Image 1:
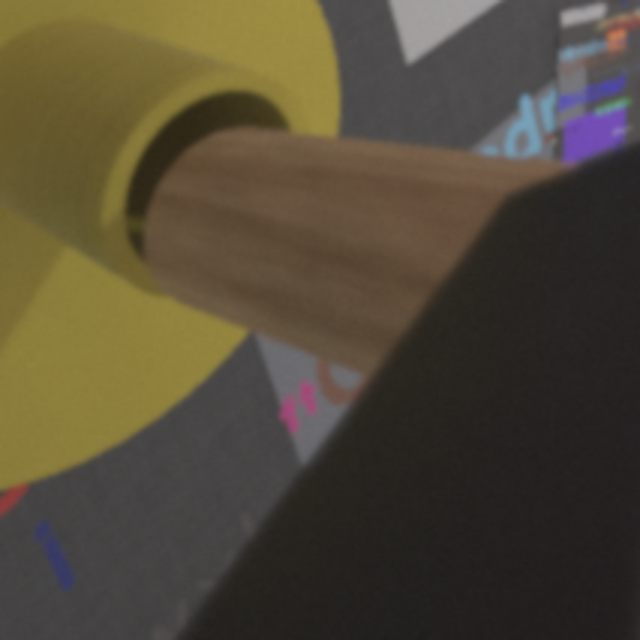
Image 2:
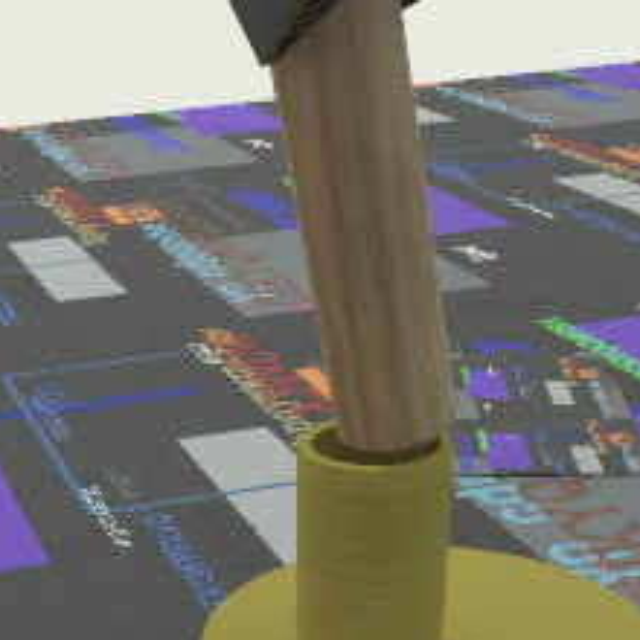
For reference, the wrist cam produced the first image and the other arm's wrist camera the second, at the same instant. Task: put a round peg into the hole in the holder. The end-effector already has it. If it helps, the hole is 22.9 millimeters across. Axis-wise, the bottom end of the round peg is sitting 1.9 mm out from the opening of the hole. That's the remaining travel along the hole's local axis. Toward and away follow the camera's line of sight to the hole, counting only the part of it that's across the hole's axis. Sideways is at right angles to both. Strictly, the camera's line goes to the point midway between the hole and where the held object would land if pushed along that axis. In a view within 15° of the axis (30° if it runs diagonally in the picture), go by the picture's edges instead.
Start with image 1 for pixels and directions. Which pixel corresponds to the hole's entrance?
x=215, y=181

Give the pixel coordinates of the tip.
x=225, y=214

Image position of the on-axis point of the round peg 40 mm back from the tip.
x=406, y=258

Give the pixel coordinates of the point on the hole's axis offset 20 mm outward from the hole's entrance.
x=310, y=224

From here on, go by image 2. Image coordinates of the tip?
x=397, y=431

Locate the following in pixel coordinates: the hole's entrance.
x=375, y=442

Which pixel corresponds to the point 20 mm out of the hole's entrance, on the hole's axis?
x=379, y=332

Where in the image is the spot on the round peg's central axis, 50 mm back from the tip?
x=353, y=154

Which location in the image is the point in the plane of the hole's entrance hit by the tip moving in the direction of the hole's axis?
x=397, y=441

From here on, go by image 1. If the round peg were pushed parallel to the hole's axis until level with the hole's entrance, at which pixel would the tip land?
x=217, y=210

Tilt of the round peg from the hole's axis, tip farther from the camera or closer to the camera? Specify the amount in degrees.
farther, 11.0 degrees

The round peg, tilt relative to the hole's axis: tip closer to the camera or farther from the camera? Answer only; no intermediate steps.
farther

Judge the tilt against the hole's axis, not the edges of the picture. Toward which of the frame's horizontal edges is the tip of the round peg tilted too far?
Toward the bottom edge

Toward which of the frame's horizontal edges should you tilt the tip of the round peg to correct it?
Toward the top edge

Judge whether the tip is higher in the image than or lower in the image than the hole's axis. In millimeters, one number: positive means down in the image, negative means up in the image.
2.9

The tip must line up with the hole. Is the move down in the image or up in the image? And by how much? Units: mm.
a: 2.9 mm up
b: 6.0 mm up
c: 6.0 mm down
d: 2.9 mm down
a

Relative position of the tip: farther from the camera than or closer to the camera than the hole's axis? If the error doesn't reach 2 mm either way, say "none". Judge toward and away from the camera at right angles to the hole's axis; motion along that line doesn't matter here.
farther

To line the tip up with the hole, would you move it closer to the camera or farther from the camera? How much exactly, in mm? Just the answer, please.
closer, 2.6 mm

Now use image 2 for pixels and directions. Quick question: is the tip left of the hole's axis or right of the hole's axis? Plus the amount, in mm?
right, 3.8 mm

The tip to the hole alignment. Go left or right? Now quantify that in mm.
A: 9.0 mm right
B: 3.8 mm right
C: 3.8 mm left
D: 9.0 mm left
C
